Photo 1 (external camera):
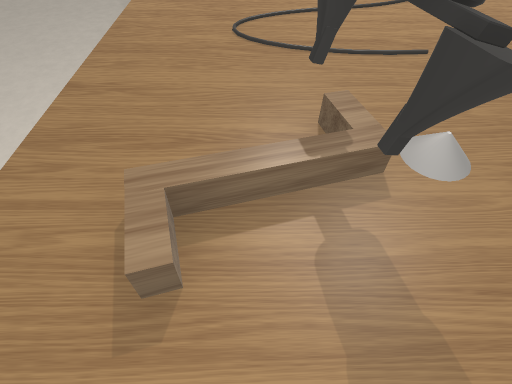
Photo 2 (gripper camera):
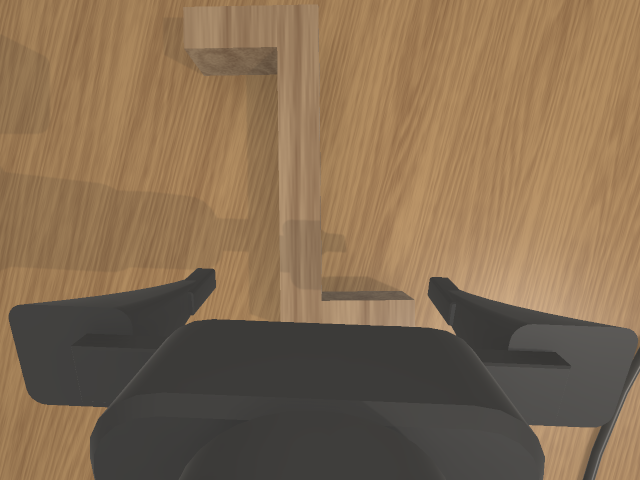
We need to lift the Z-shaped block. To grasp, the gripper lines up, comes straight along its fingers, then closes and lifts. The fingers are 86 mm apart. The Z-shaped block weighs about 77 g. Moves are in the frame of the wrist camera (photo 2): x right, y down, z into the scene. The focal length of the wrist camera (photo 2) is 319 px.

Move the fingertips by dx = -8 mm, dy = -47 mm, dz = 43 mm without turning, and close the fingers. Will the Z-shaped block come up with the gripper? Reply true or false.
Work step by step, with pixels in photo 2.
Open fingertips: (226, 181) and (386, 187)
Their height above the table: 6 mm
Way in: clear.
The fingers overlap it by 21 mm from their tips.
Width at the pads: 19 mm
Once gripped, the pads press on it head-on.
Weight: about 77 g
Center of mass: (301, 179)
The pads can hold that.
Answer: true
